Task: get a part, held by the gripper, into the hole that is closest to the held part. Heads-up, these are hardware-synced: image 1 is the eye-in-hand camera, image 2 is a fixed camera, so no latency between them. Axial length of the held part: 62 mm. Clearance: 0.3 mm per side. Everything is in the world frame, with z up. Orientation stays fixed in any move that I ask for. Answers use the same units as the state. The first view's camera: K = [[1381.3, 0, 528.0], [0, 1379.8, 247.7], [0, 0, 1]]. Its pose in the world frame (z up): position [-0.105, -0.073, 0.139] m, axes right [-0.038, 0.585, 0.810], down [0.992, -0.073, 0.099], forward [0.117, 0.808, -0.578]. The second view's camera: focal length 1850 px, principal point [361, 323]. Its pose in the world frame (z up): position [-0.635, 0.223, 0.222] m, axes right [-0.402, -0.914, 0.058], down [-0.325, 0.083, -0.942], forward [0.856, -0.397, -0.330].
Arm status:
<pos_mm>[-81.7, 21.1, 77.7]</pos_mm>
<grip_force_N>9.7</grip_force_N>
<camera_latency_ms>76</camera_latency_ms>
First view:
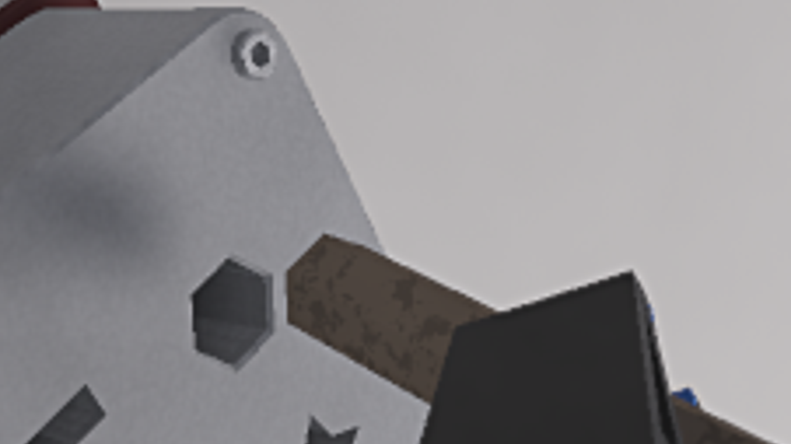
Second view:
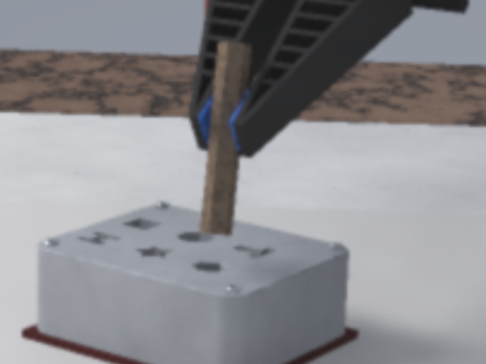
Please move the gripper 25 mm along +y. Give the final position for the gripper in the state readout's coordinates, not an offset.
[-81.7, 46.1, 77.7]
